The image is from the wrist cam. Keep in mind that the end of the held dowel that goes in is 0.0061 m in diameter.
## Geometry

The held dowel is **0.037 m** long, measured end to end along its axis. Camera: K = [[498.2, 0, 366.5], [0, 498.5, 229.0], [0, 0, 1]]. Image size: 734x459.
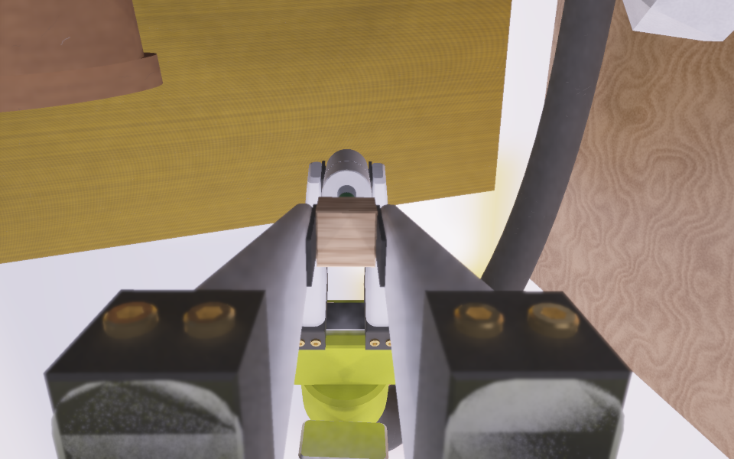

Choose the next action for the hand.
It's lined up and straight, so slide it straight in.
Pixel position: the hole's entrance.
(346, 194)
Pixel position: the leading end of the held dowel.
(346, 200)
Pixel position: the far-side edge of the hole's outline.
(346, 203)
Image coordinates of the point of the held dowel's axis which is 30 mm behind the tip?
(346, 231)
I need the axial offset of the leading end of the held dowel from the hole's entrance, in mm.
7.2 mm
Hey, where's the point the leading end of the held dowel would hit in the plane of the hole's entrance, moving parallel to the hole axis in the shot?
(346, 194)
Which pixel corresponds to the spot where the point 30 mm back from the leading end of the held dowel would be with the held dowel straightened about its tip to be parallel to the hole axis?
(346, 231)
